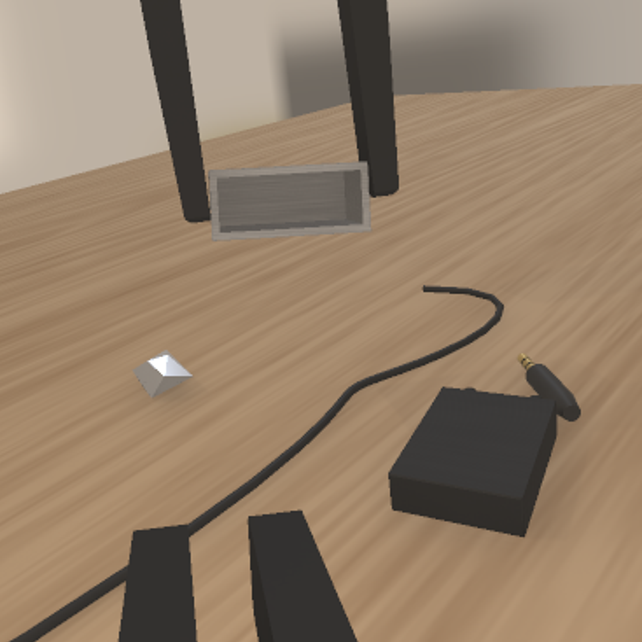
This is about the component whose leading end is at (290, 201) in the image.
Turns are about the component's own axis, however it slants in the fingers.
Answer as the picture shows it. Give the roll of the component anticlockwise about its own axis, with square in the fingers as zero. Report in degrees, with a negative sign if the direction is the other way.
-5
